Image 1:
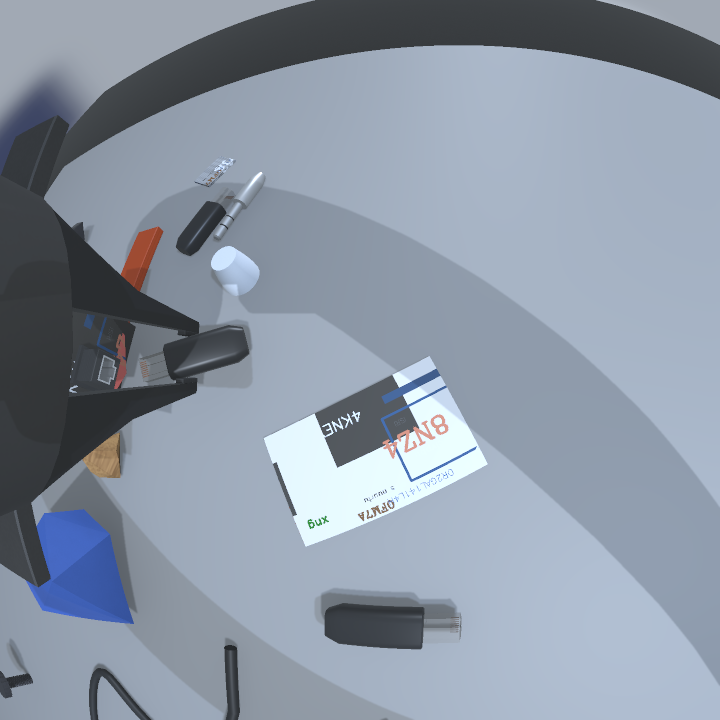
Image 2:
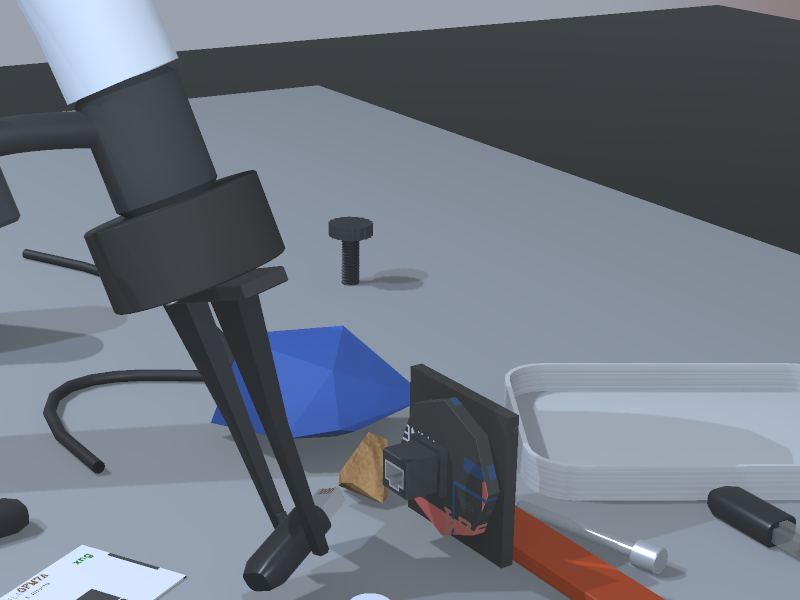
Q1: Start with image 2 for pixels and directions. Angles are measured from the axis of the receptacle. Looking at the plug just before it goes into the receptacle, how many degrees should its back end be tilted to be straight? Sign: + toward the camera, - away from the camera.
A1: -11°
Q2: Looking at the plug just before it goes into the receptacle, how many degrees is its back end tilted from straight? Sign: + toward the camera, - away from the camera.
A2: +11°
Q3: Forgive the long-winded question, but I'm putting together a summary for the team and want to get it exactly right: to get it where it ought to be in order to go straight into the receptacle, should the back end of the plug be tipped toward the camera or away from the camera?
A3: Away
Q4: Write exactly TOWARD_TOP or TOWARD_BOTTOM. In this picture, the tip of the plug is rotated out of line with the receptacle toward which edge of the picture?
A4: TOWARD_TOP
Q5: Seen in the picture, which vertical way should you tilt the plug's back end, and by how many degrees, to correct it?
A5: Up, 27°
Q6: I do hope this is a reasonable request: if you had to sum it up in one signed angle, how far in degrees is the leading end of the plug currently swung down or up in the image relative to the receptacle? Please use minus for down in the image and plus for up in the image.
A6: +27°
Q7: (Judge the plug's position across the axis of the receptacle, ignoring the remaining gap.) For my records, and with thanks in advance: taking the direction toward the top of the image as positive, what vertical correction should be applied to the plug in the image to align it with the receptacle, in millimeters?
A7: +1 mm
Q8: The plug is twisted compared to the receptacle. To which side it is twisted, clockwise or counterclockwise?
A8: Counterclockwise
